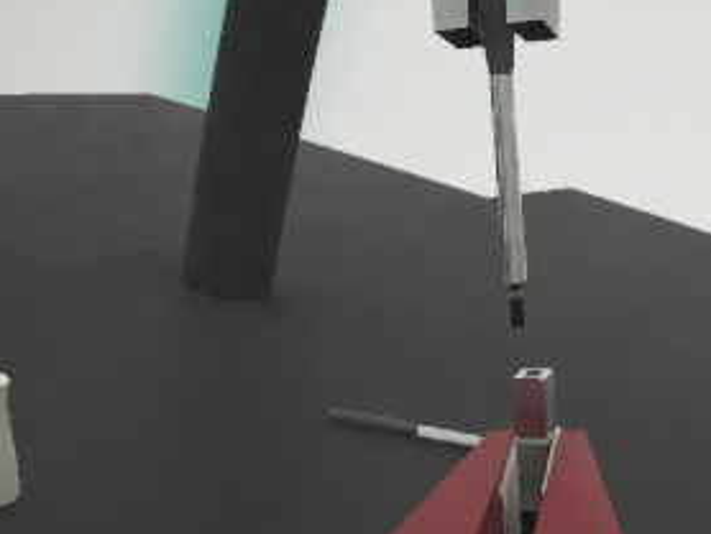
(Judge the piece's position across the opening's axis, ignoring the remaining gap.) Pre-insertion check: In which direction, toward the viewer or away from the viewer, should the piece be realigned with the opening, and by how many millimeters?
Toward the viewer, 34 mm
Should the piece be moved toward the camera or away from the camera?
toward the camera
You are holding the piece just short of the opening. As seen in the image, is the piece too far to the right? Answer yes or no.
No
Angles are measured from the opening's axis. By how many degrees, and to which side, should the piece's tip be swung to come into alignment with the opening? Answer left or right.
3 degrees, left
